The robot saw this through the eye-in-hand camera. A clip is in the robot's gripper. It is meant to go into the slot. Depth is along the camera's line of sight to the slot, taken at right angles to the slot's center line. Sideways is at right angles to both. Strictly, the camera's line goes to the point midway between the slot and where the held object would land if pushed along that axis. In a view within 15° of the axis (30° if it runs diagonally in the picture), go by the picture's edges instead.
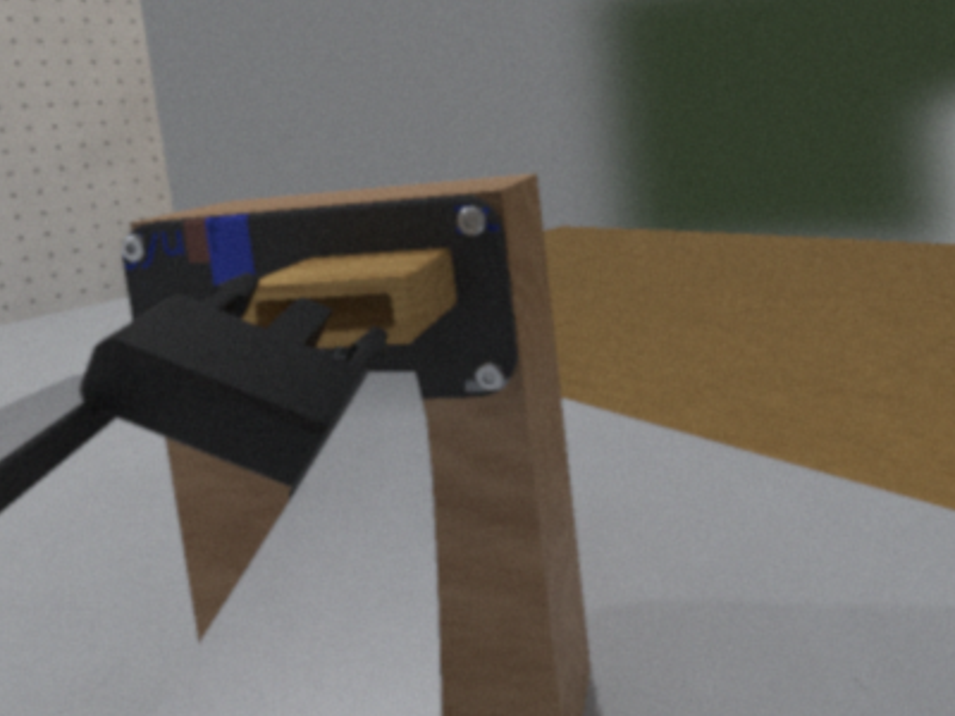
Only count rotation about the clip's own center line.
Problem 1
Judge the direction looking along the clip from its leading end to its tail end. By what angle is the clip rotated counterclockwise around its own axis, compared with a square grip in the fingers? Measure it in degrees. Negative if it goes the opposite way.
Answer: 24.8
